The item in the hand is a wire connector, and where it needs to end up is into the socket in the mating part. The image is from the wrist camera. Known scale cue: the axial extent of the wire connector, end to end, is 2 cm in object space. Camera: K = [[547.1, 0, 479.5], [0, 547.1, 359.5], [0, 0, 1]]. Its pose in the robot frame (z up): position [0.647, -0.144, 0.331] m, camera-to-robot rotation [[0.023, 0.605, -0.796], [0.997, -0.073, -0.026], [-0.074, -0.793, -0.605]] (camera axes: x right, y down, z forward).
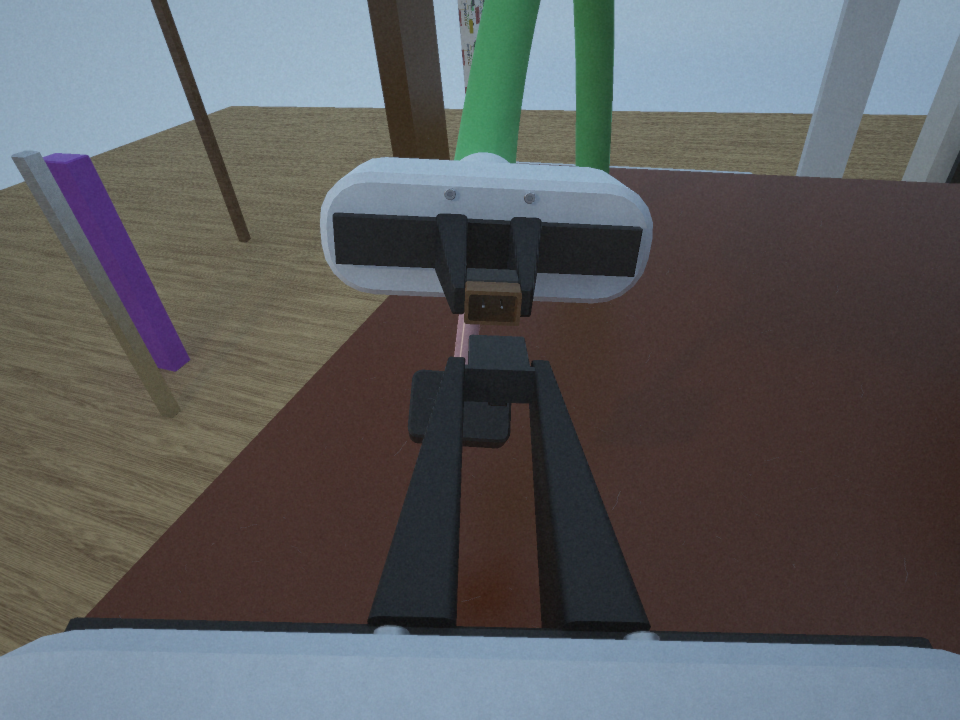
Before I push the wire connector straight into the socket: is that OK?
Yes. It's lined up and straight, so push it straight in.

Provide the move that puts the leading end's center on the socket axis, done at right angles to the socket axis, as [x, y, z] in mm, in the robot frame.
[0.0, 0.0, 0.0]

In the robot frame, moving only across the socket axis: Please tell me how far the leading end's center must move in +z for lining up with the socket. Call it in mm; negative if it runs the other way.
0.0

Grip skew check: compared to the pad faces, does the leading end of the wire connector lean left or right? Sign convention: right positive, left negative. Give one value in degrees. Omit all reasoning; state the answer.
0

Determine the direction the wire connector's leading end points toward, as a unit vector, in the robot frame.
[-0.98, 0.00, -0.18]

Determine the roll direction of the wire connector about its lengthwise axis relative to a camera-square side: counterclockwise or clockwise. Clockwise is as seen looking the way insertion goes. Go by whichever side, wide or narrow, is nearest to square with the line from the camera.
Clockwise
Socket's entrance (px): (492, 308)
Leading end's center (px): (496, 349)
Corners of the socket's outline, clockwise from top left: (469, 294), (517, 296), (515, 322), (467, 320)
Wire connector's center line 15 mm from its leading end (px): (498, 376)
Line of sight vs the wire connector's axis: 26 degrees
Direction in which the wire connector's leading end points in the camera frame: [-0.01, -0.46, 0.89]
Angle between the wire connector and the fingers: 18 degrees
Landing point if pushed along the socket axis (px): (492, 308)
